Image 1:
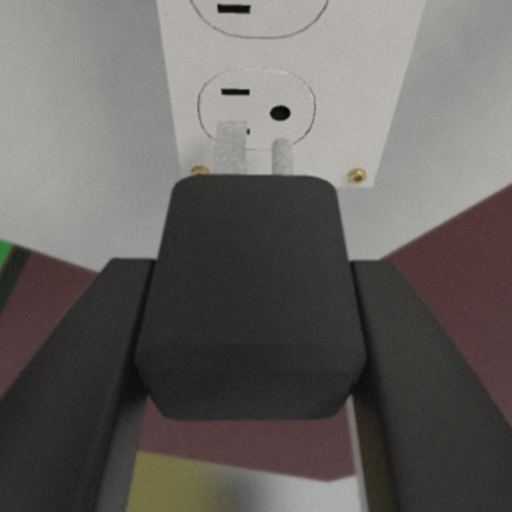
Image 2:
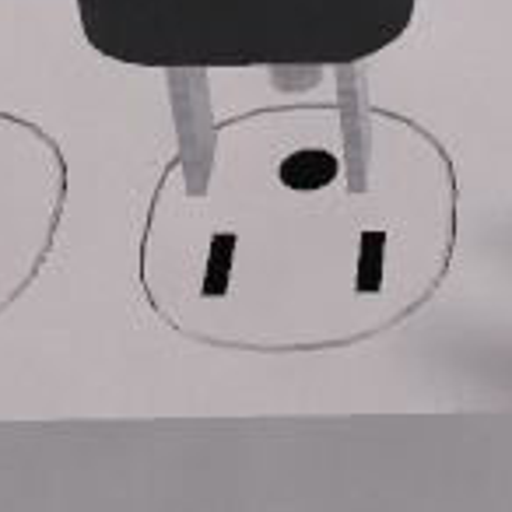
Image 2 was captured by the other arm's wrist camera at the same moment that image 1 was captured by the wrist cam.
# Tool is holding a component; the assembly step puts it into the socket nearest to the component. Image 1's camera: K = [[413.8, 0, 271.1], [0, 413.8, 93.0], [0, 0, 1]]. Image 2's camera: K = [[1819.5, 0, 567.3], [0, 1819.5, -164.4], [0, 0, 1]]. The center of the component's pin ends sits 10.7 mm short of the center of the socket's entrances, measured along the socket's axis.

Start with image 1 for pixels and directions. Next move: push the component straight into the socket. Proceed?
Yes. It's lined up and straight, so slide it straight in.

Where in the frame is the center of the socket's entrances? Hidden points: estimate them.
(256, 112)

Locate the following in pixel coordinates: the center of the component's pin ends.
(255, 143)

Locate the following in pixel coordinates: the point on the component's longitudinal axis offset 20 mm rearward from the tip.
(254, 218)

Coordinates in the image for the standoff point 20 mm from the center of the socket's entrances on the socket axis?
(255, 174)

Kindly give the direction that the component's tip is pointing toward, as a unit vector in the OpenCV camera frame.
[-0.02, -0.61, 0.79]

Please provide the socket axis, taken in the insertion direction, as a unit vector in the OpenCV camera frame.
[-0.01, -0.61, 0.79]

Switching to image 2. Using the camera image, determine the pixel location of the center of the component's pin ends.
(289, 126)

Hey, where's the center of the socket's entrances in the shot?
(301, 217)

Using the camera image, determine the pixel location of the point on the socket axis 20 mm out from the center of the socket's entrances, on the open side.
(279, 40)

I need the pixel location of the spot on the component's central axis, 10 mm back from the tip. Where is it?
(277, 33)

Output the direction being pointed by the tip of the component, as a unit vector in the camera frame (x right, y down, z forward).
[0.01, 0.83, 0.56]

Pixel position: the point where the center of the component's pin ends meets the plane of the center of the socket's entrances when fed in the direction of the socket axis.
(300, 218)

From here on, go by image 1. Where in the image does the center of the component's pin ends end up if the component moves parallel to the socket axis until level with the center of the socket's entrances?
(256, 112)
